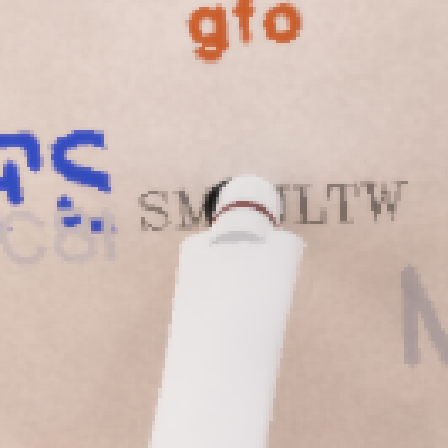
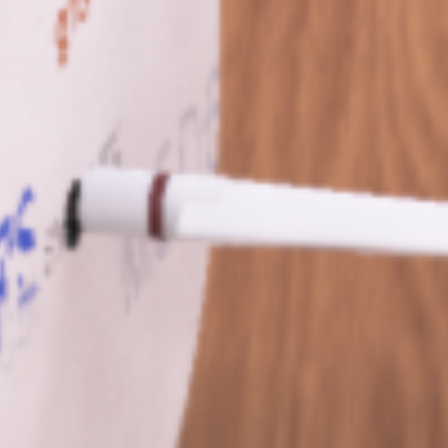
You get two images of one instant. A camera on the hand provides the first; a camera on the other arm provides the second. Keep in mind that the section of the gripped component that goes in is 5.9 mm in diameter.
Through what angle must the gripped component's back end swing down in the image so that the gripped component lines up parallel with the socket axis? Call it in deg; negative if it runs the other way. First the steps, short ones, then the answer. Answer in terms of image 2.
Tip at (87, 200)
20 mm back along its center line: (312, 219)
If it were straight, that would be at (312, 219)
The difference has a component of 0.0 px up in the image
At about 11.71 px/mm, that's 0.0 / 11.71 = 0.0 mm
Its back end leans asin(0.0 / 20) = 0° that way
So: 0
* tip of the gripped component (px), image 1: (249, 203)
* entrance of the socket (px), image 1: (238, 209)
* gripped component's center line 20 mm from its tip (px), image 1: (232, 303)
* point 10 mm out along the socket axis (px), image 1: (230, 255)
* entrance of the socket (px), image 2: (74, 215)
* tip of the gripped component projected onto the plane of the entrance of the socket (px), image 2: (77, 199)
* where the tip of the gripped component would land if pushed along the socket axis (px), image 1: (250, 199)
